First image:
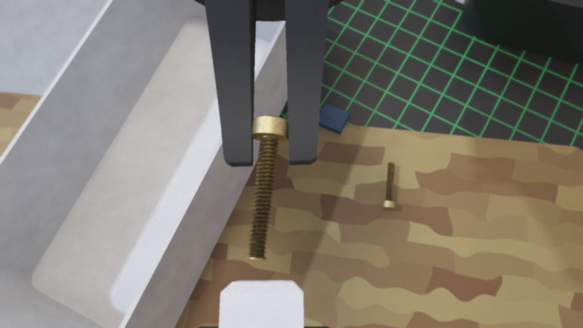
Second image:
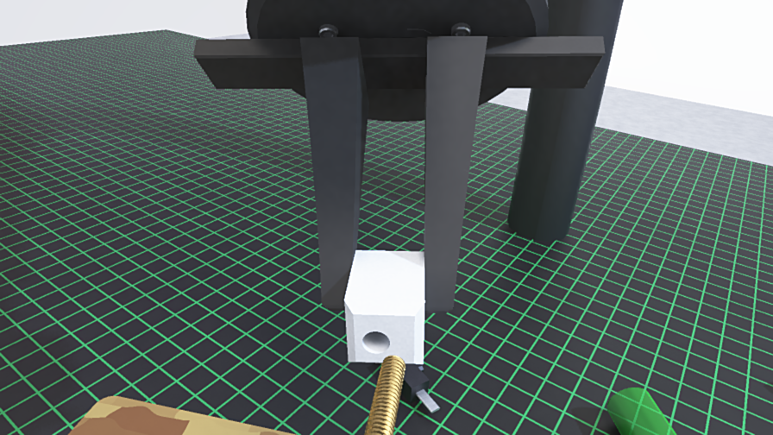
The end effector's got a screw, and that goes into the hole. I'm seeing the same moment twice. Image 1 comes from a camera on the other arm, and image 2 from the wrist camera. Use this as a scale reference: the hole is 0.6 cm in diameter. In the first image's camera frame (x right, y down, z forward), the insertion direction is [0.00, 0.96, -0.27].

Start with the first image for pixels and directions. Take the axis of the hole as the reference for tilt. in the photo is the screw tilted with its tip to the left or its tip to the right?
left

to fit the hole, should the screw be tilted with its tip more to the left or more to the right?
right

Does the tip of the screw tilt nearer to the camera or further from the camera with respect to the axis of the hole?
further

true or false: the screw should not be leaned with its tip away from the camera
true

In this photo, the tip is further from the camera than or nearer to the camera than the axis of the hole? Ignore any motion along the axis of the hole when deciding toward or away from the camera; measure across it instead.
further
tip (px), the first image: [256, 259]
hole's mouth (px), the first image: [273, 281]
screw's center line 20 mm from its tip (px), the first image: [265, 176]
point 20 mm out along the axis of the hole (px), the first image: [274, 195]
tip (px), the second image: [394, 364]
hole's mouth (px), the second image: [376, 342]
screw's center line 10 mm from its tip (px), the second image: [386, 398]
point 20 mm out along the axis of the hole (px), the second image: [367, 417]
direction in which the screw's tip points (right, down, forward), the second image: [0.15, -0.39, 0.91]
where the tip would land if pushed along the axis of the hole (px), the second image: [395, 348]
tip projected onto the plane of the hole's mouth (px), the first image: [255, 280]

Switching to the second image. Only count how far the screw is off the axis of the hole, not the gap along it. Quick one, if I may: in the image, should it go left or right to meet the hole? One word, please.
left

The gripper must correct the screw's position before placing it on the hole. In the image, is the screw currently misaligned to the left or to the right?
To the right
